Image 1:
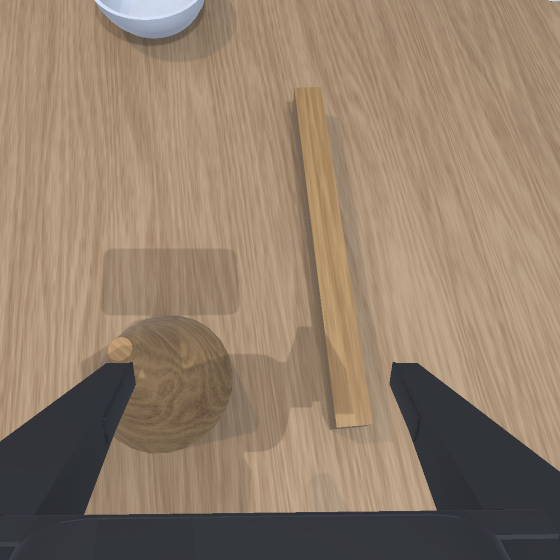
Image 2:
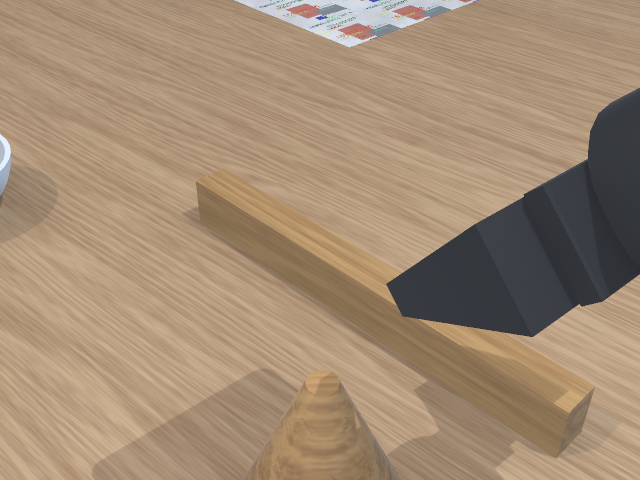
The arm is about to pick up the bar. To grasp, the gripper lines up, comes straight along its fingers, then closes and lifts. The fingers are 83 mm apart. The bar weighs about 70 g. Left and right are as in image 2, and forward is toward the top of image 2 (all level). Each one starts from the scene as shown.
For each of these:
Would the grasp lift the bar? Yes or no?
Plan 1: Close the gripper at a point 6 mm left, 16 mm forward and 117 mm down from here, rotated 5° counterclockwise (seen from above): No
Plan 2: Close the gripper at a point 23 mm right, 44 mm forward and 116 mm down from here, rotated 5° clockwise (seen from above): Yes
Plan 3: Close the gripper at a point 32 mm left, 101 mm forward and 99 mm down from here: Yes
